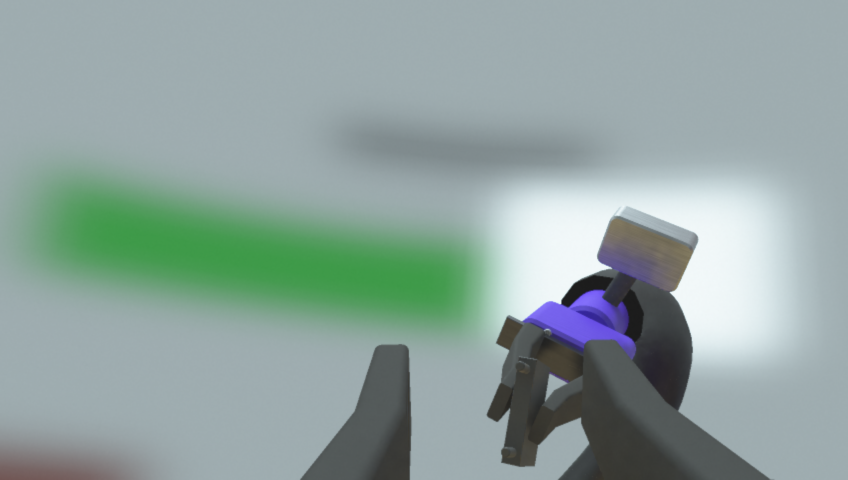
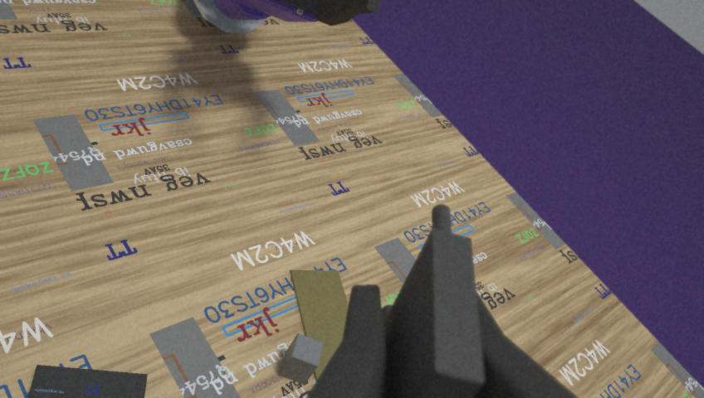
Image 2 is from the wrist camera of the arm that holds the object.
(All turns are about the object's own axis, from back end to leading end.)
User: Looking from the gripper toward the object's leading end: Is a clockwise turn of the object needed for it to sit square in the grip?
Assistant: no

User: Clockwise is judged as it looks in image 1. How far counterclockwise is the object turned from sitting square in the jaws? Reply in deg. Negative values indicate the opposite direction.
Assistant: 18
